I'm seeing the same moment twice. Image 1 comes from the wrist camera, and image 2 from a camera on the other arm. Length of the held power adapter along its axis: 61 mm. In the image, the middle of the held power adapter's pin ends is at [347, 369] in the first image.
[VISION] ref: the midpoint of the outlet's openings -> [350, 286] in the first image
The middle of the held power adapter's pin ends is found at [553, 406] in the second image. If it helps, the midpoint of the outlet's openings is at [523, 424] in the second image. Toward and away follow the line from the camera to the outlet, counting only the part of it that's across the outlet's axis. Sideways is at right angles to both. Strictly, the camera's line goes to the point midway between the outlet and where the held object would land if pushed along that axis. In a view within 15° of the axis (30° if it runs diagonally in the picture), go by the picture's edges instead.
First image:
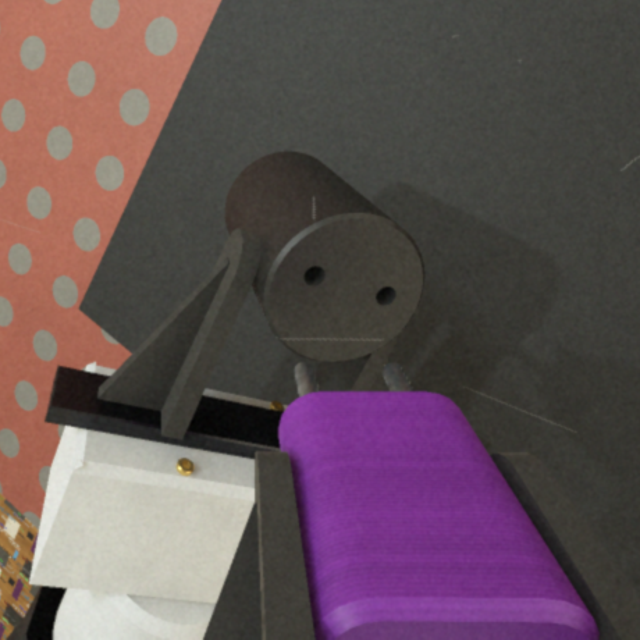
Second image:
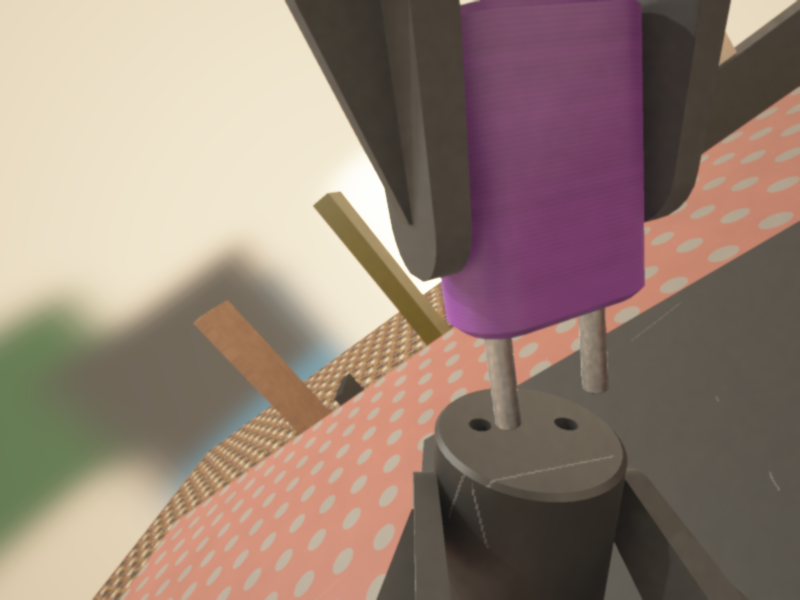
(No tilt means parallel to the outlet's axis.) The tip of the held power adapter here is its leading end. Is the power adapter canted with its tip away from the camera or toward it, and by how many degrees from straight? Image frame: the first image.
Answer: Tip away from the camera, 8°
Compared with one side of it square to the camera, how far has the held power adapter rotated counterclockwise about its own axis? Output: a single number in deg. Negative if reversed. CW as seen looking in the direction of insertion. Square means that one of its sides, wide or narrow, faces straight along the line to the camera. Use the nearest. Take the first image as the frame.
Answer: -22
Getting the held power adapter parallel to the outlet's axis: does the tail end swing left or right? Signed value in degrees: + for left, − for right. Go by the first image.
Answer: -6
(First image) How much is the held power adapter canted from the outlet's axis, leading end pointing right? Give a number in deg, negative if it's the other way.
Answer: 6
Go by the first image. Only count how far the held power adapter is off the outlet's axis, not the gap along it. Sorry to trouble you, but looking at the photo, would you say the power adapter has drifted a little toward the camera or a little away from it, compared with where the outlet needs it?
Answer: away
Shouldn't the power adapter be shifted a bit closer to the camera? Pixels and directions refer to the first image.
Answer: Yes
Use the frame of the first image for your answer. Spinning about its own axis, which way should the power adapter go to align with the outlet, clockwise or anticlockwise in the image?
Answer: It should go clockwise.
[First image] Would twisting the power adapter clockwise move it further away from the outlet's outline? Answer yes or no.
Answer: No
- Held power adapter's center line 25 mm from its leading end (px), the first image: [377, 449]
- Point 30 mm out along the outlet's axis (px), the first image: [411, 362]
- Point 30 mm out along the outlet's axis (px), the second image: [534, 293]
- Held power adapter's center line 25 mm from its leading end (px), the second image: [542, 271]
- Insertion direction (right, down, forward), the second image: [0.01, 0.96, 0.28]
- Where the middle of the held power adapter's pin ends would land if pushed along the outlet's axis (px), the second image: [547, 467]
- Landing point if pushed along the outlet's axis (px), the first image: [328, 337]
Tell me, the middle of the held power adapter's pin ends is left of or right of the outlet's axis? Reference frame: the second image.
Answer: Right
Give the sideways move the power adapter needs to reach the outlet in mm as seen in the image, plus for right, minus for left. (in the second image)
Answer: -5.3 mm
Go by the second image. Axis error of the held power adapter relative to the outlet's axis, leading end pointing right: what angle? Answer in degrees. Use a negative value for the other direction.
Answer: 9
